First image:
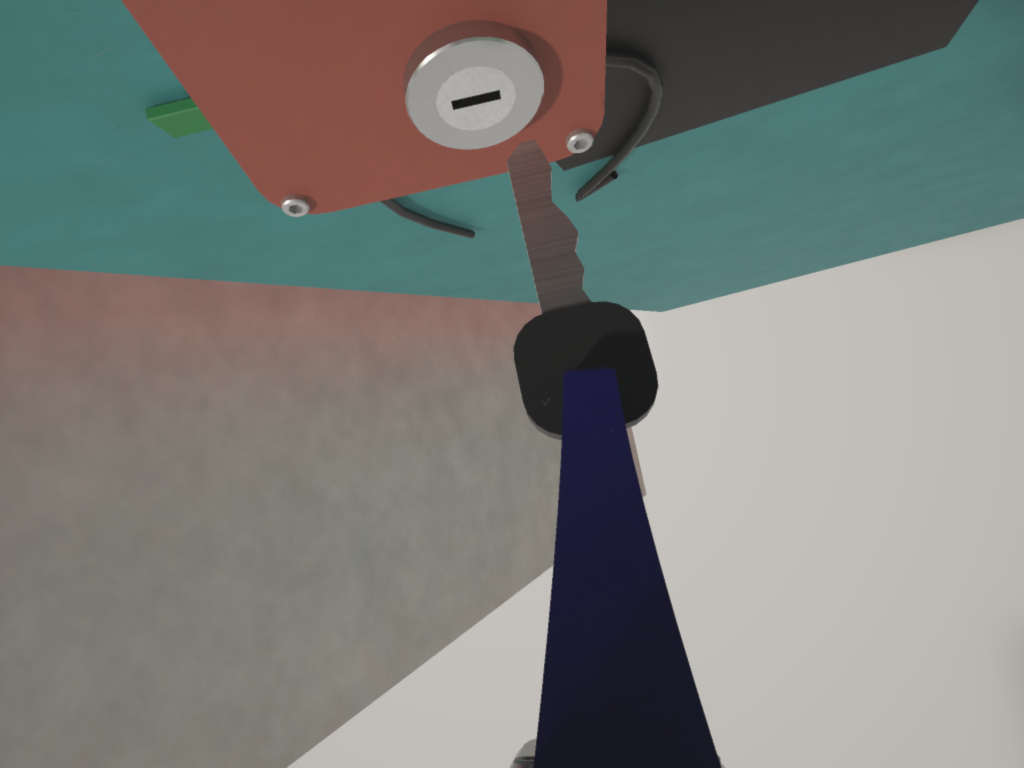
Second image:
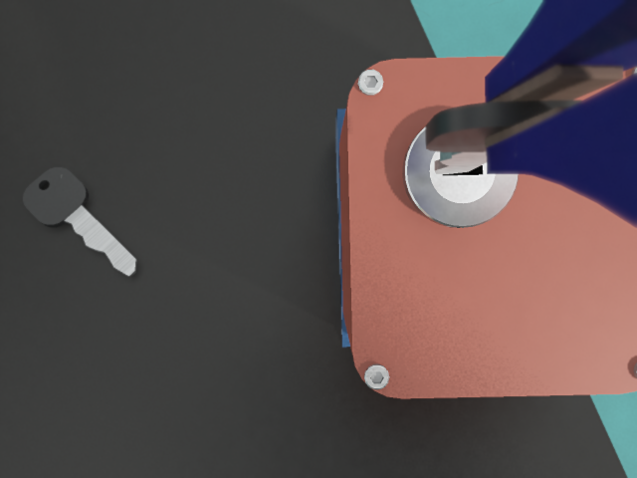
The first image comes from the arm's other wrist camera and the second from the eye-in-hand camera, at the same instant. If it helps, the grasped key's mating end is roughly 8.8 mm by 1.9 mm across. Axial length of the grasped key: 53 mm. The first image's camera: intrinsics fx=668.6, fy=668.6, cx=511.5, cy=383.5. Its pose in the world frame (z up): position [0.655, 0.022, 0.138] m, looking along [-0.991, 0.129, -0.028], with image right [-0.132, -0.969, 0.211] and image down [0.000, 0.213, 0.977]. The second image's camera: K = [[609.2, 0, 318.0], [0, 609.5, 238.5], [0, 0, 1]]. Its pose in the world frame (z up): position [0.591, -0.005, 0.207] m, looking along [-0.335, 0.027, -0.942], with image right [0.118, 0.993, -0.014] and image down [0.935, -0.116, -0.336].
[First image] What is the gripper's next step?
Shift the grasped key 7 mm to the left. Then push it straight in.
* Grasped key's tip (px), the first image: (528, 144)
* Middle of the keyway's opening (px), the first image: (476, 99)
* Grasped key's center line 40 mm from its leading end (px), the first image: (579, 350)
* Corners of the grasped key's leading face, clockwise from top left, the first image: (520, 142), (535, 139), (536, 146), (521, 150)
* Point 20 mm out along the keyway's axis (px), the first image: (495, 185)
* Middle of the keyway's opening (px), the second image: (462, 170)
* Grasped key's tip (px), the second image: (442, 169)
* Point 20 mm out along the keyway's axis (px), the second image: (486, 161)
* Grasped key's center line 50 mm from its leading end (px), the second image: (524, 119)
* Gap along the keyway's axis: 14 mm
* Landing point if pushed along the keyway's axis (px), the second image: (430, 174)
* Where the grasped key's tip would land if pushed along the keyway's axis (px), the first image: (513, 87)

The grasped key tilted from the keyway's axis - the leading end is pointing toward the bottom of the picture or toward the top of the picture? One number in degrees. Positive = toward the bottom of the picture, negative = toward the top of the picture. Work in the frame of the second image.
2

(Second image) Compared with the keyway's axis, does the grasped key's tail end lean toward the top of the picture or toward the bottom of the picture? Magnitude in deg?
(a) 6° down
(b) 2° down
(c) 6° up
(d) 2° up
d

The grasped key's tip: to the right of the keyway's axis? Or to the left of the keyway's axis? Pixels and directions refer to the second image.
Left

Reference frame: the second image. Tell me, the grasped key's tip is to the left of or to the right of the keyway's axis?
Left

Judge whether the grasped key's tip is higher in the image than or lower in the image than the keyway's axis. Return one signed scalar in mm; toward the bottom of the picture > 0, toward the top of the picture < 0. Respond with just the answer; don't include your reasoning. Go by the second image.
1

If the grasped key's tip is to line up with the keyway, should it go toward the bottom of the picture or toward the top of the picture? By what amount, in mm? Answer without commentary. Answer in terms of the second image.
Up, 1 mm
